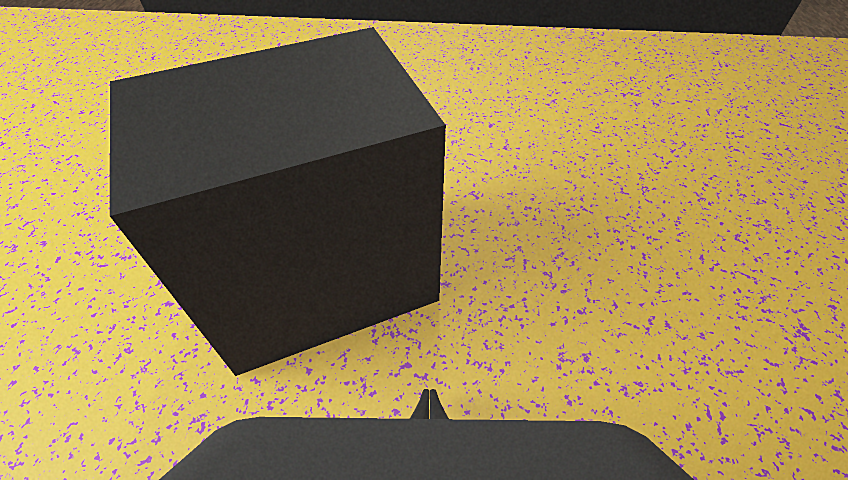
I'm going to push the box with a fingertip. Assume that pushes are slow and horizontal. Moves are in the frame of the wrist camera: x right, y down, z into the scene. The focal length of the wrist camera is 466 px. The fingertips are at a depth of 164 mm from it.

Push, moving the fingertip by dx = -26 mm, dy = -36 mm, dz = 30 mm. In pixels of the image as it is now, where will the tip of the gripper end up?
[366, 284]

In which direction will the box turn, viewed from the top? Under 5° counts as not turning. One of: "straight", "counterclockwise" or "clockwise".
counterclockwise

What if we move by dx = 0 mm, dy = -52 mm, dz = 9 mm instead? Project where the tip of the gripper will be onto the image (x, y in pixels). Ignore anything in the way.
[429, 248]

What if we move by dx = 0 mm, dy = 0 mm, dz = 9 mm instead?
[429, 388]

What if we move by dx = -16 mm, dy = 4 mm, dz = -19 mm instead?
[379, 429]

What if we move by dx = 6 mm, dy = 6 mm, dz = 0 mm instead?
[446, 413]

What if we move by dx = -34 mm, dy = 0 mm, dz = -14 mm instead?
[324, 411]
